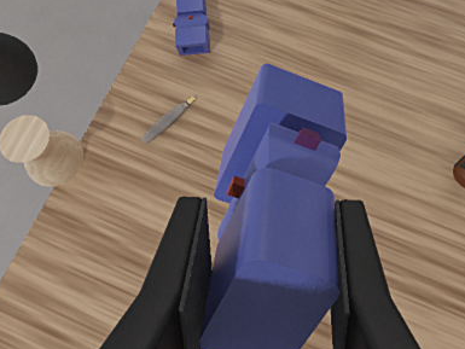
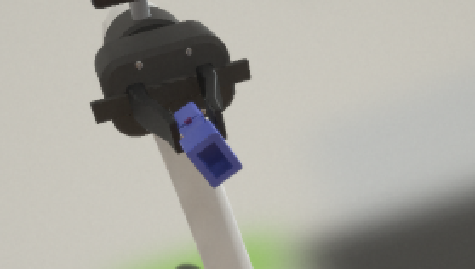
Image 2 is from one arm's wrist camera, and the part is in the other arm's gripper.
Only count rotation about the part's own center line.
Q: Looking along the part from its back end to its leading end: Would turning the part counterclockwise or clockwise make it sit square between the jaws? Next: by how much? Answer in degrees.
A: counterclockwise, 22°
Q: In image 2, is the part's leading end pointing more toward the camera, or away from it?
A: toward
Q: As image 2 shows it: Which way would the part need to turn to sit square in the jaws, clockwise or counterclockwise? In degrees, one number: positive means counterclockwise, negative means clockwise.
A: -22
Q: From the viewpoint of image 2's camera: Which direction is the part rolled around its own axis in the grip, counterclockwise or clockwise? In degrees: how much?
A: counterclockwise, 22°
